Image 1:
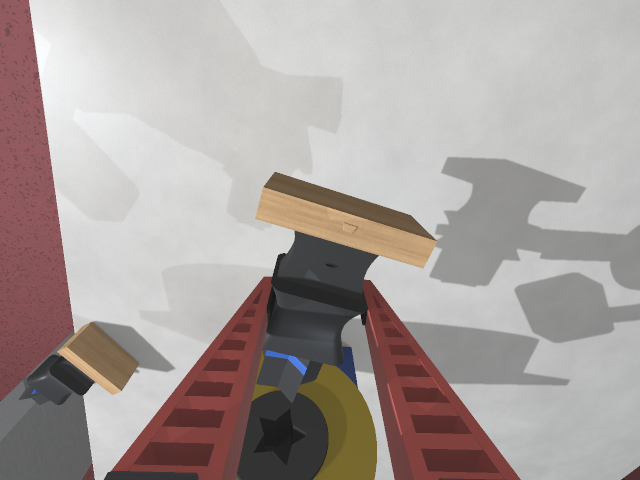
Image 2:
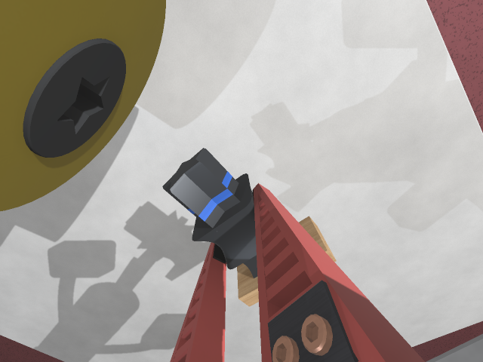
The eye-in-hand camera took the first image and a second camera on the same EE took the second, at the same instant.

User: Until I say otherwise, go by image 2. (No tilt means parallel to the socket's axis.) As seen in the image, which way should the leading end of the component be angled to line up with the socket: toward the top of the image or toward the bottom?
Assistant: bottom

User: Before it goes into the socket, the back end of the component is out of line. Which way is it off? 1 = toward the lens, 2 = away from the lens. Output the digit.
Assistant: 2

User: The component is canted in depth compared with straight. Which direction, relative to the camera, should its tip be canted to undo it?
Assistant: Away from the camera

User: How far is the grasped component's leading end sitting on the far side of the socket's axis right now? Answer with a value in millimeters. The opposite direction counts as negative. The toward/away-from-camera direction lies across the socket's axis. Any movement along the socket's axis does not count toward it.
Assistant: +2

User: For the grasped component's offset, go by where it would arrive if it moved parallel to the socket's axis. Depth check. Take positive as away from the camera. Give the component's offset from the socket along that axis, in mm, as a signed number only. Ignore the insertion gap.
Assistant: +2
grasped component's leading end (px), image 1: (284, 374)
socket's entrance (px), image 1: (279, 434)
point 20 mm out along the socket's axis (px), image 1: (279, 410)
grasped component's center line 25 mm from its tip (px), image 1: (300, 333)
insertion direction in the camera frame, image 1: [-0.04, 0.90, 0.43]
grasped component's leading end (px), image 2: (183, 169)
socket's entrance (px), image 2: (87, 104)
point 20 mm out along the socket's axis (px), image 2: (133, 132)
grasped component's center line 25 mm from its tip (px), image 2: (219, 203)
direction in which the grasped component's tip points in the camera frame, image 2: [-0.63, -0.67, -0.39]
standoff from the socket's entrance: 45 mm
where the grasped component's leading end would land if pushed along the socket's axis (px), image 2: (85, 109)
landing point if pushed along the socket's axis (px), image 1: (285, 433)
